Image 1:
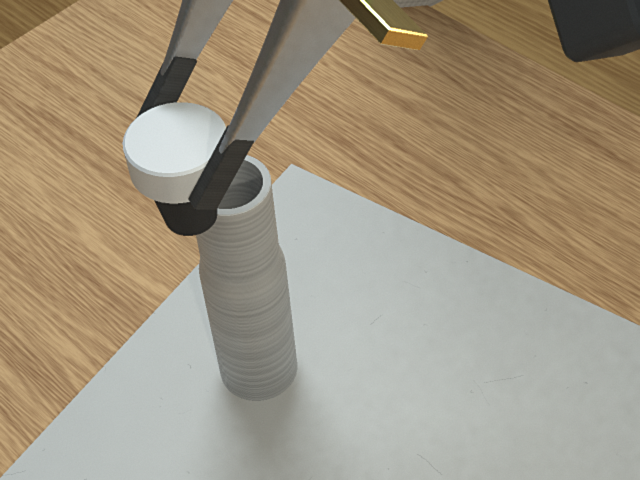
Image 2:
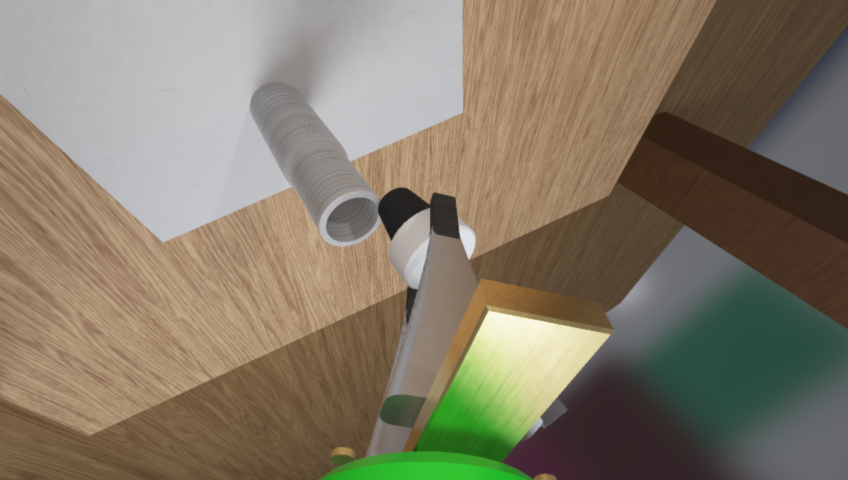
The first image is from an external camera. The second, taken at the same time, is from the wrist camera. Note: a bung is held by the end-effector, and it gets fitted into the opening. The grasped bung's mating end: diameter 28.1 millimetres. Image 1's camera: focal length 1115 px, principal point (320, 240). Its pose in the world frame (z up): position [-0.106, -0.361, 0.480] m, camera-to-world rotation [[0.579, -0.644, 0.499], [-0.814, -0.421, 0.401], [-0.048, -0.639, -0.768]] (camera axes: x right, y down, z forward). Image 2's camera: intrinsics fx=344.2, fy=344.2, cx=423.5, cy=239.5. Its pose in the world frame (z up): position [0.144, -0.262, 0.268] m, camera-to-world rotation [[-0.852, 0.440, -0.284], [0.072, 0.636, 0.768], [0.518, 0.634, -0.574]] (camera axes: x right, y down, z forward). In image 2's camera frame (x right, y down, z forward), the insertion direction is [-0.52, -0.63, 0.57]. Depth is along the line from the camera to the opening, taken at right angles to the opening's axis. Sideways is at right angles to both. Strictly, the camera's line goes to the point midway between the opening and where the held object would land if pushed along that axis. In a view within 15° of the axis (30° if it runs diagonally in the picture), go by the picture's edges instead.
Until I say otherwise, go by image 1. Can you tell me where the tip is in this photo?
(191, 215)
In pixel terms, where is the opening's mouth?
(228, 183)
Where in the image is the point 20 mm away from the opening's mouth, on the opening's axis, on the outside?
(223, 149)
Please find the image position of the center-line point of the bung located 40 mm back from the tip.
(176, 146)
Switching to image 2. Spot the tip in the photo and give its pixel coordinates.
(395, 204)
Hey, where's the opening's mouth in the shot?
(353, 220)
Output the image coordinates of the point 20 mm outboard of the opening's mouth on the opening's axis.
(369, 245)
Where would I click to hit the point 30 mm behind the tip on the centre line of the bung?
(425, 239)
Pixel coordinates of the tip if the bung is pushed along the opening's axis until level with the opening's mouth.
(393, 201)
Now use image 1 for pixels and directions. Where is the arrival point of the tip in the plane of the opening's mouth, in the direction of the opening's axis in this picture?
(191, 219)
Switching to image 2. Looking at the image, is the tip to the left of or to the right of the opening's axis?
right
